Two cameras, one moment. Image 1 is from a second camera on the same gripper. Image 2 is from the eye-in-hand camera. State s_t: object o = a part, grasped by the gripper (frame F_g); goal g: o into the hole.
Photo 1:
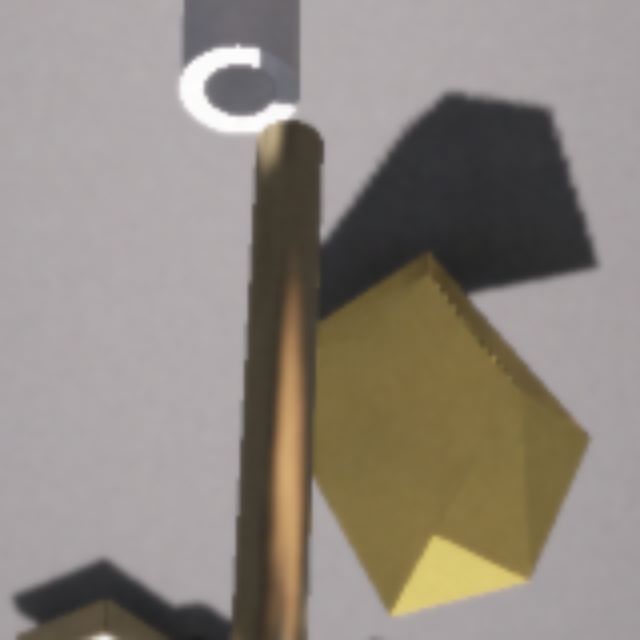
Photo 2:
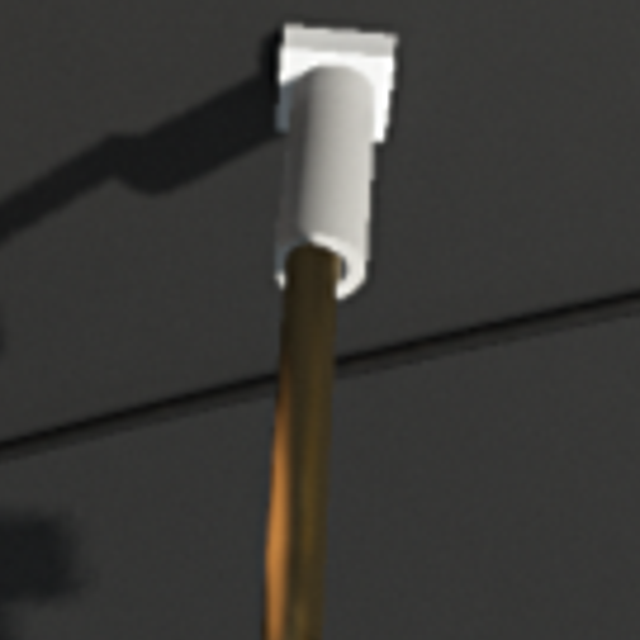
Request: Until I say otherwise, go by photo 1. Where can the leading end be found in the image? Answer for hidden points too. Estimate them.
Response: [290, 138]
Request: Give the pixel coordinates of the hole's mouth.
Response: [240, 90]
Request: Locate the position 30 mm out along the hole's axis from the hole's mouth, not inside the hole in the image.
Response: [234, 511]
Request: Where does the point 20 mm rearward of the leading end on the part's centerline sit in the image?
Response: [278, 409]
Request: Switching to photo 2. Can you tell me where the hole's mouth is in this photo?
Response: [319, 268]
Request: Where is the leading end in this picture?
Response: [312, 257]
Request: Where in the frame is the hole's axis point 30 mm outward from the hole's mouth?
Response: [295, 587]
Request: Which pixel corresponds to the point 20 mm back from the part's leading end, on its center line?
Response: [300, 469]
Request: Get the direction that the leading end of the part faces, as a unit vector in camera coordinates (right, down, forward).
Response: [0.00, -0.87, 0.49]
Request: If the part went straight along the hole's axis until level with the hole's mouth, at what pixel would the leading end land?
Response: [313, 237]
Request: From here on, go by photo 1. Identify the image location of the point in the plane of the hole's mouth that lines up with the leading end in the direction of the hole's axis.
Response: [290, 111]
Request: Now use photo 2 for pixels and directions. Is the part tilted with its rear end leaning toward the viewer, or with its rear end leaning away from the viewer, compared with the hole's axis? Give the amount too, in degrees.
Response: 1° away
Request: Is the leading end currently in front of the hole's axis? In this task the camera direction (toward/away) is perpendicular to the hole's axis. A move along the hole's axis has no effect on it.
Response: yes
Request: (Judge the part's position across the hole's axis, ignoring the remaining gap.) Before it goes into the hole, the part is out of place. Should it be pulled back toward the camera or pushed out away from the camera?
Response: Pushed out
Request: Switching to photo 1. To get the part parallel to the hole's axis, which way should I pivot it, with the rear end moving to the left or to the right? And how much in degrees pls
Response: 2° right
